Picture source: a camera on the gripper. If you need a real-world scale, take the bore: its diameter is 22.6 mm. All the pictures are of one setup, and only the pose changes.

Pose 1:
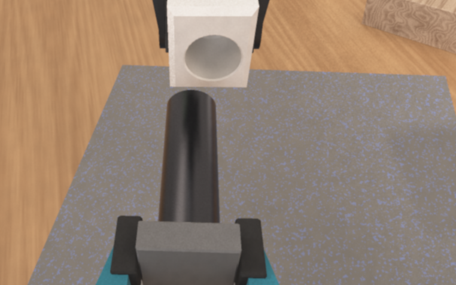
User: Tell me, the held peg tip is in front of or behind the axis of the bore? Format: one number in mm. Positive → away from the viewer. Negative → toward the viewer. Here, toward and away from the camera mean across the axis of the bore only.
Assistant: +5.7

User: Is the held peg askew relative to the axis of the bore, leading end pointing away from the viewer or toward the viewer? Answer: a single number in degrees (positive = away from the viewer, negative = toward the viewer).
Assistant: +1.3
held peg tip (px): (191, 107)
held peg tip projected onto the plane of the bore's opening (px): (191, 70)
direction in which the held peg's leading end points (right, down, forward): [0.04, -0.74, 0.67]

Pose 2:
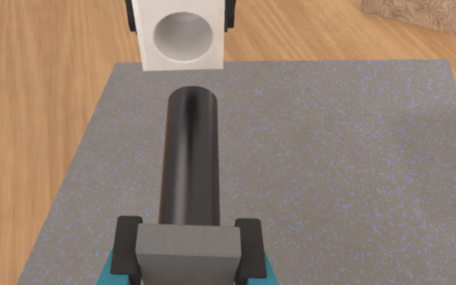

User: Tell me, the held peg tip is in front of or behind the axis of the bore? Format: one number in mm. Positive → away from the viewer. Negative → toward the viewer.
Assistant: +14.3

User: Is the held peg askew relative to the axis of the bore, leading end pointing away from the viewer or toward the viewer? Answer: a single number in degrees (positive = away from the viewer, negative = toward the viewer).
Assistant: -2.4
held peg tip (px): (192, 103)
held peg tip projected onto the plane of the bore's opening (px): (192, 67)
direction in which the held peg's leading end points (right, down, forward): [0.05, -0.77, 0.63]

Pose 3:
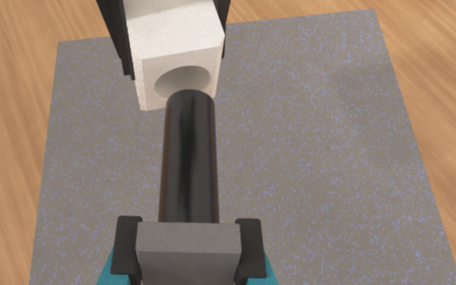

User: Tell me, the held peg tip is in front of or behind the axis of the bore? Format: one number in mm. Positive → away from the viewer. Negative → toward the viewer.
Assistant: -2.8

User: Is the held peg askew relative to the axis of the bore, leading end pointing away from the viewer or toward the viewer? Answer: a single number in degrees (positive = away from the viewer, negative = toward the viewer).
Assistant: +15.4
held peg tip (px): (190, 107)
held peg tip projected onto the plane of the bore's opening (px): (182, 80)
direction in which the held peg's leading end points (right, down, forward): [0.03, -0.75, 0.67]

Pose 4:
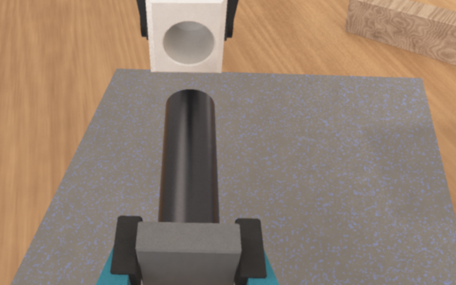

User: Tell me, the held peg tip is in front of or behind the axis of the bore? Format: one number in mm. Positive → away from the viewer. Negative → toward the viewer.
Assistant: +1.4

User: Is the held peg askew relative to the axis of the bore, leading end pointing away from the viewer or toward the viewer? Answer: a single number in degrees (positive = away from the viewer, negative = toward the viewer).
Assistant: -2.0
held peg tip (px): (190, 107)
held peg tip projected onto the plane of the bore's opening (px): (191, 47)
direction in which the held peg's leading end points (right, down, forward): [0.03, -0.75, 0.67]

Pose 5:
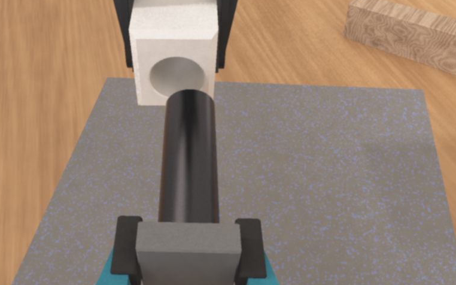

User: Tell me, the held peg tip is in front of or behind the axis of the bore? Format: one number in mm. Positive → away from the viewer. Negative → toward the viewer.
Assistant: -1.9

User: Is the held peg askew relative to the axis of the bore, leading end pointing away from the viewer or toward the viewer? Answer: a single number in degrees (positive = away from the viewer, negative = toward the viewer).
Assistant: 0.0
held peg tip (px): (190, 107)
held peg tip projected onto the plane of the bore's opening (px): (190, 76)
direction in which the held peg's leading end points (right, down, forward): [0.03, -0.75, 0.67]

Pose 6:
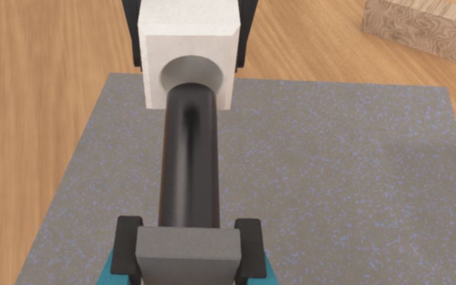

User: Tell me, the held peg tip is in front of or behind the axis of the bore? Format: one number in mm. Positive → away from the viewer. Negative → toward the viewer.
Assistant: +6.8

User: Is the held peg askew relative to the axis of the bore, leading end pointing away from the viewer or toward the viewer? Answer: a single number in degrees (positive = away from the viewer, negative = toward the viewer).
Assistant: -3.6
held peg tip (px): (191, 99)
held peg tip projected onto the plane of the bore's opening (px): (191, 94)
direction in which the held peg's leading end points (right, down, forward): [0.04, -0.80, 0.60]

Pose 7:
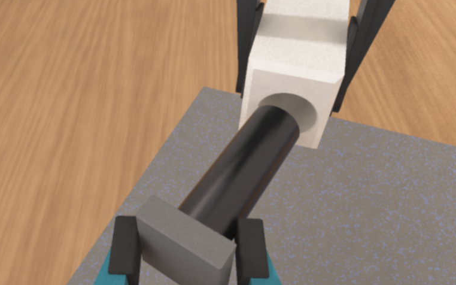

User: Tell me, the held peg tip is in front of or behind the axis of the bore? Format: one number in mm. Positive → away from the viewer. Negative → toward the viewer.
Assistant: -5.5

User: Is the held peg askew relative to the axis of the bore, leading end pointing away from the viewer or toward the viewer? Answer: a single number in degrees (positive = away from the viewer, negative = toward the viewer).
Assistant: +1.3
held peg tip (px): (275, 125)
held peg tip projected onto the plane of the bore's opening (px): (279, 104)
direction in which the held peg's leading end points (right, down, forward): [0.57, -0.60, 0.56]

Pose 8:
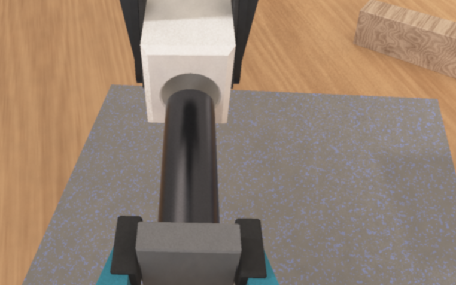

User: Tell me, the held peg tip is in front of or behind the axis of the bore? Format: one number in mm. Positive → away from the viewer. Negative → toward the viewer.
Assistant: 0.0

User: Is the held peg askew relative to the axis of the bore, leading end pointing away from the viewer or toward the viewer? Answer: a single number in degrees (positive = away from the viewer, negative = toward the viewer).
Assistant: 0.0
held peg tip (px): (190, 107)
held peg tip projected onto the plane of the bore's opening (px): (190, 96)
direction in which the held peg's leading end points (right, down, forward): [0.03, -0.75, 0.67]
